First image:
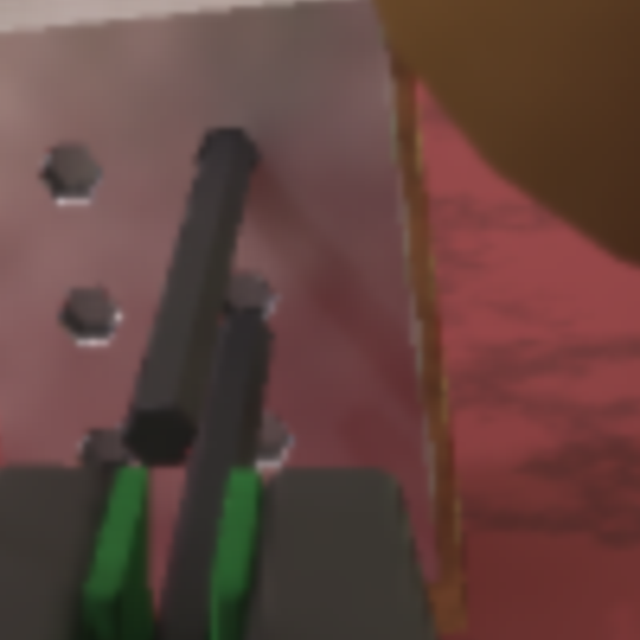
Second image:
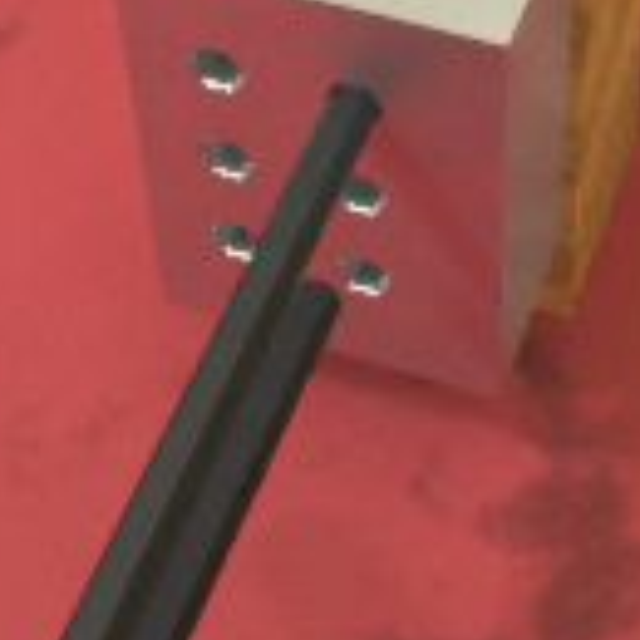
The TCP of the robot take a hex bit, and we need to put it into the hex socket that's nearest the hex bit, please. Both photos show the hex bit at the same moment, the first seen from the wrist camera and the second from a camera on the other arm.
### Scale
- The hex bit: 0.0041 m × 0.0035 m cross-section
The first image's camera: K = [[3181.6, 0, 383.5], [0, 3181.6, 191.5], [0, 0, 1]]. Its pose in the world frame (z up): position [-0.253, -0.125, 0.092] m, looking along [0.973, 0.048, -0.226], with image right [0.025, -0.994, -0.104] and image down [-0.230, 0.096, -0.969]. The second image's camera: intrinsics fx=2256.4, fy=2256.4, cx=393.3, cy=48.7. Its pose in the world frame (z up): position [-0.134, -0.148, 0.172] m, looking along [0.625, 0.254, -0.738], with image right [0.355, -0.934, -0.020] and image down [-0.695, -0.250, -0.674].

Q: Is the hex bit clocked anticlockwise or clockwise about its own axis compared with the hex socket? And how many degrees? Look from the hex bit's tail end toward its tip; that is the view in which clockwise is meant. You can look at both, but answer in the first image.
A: Hard to tell from this view: somewhere between 12° clockwise and 16° anticlockwise. A closer look or another angle would help.
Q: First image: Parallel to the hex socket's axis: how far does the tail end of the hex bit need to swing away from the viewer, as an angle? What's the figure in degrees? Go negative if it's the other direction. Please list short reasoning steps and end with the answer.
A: If it were straight, the hex bit would be seen about 16° from end-on
It's seen about 16° from end-on
Its tail end leans 16 - 16 = 0°
Answer: 0
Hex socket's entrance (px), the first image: [244, 300]
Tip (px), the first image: [245, 333]
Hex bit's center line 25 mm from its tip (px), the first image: [225, 444]
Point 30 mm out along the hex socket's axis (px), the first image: [221, 425]
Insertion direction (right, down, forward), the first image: [0.01, -0.23, 0.97]
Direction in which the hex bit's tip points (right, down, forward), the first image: [0.01, -0.23, 0.97]
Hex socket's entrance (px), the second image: [358, 194]
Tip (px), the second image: [319, 291]
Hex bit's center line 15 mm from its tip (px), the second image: [244, 453]
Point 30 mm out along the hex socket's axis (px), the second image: [209, 511]
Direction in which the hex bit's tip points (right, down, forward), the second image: [0.34, -0.70, 0.63]
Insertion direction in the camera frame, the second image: [0.34, -0.70, 0.63]
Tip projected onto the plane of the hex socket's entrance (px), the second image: [365, 193]
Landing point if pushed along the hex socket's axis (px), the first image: [251, 296]
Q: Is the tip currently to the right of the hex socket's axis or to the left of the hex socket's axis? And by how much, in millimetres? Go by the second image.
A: 0.5 mm right
